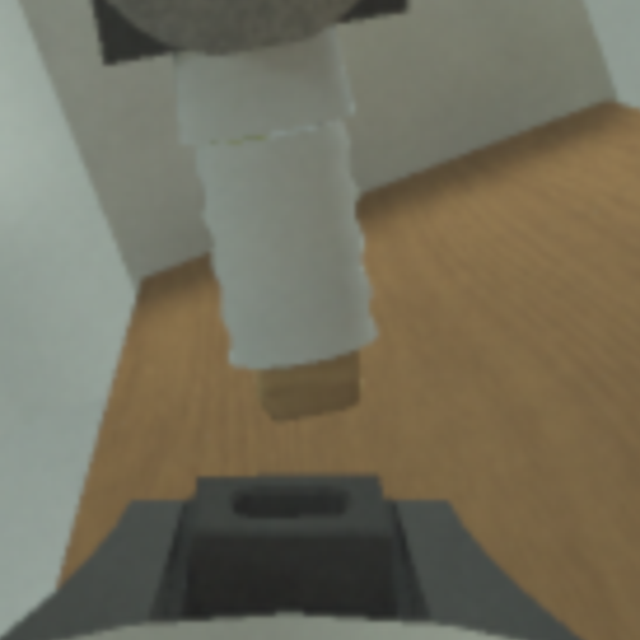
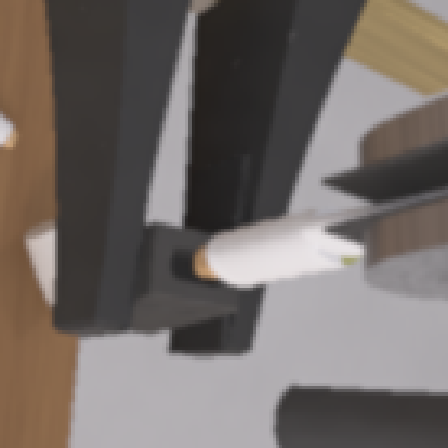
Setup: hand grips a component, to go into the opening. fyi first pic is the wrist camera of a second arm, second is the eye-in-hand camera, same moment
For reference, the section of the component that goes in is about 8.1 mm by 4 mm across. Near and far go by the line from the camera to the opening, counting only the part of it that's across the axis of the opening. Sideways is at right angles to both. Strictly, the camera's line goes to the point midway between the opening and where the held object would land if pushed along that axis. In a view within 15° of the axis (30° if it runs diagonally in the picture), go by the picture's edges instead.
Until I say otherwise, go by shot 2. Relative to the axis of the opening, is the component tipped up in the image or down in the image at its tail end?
Down
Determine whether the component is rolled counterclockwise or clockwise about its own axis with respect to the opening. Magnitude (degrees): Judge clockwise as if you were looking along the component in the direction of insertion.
Counterclockwise, 7°
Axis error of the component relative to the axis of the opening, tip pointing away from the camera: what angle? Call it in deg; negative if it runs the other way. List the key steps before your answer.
If it were straight, the component would be seen about 35° from end-on
It's seen about 43° from end-on
Its tail end leans 43 - 35 = 8° away from the camera, so its tip points toward the camera
=> -8
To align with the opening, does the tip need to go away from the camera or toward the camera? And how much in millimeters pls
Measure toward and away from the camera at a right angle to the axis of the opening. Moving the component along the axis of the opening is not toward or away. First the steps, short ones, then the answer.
Shot 2: tip at (213, 265), opening at (198, 266)
Shot 1: tip at (313, 407), opening at (290, 501)
Let g be the gap along the axis, d the offset away from shot 2's camera, and s the offset downward in shot 2
s ≈ 0.6 mm
In shot 2 it looks 2.0 mm out along the axis: 0.56 g + 0.83 d = 2.0
In shot 1 it looks 7.2 mm out along the axis: 0.9 g - 0.21 d + 0.37 s = 7.2
Solving: g = 7.2 mm, d = -2.4 mm
=> Away, 2.4 mm
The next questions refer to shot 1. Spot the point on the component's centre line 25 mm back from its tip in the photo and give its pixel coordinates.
(262, 90)
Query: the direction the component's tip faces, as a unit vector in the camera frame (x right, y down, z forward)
[0.15, 0.95, 0.27]
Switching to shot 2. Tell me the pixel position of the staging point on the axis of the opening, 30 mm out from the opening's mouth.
(332, 218)
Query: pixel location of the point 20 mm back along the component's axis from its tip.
(324, 239)
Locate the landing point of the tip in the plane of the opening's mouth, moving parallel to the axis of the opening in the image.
(186, 275)
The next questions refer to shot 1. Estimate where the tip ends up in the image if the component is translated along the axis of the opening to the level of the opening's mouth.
(312, 492)
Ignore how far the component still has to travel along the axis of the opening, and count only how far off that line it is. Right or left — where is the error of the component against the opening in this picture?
Right
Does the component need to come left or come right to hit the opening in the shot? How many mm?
Left, 1.8 mm
